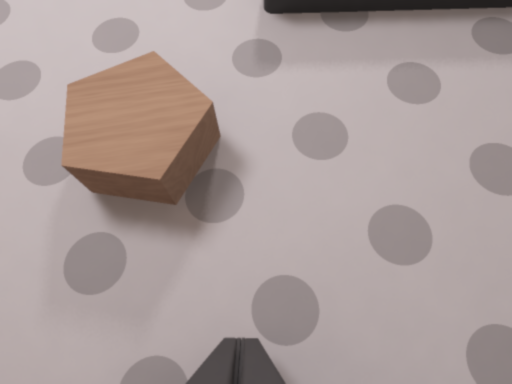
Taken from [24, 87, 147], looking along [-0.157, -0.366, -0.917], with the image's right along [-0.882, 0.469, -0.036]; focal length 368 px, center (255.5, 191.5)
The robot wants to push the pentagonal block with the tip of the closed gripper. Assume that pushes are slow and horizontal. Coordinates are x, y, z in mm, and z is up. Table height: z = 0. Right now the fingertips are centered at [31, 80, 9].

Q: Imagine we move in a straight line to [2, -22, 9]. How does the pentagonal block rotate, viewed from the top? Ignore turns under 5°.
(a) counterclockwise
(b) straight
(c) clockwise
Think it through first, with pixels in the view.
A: The push goes from [241, 343] to [197, 101].
In the view, it goes mostly up.
The center of mass is at [141, 131]. Projected to the push's height, it's at [144, 136].
The push's line passes right of the center of mass.
Pushing up, right of the center of mass, turns it counterclockwise.
Answer: a

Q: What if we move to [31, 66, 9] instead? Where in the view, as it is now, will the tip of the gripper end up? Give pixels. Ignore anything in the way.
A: [223, 305]

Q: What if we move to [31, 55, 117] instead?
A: [55, 93]

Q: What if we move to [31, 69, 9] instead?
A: [227, 314]
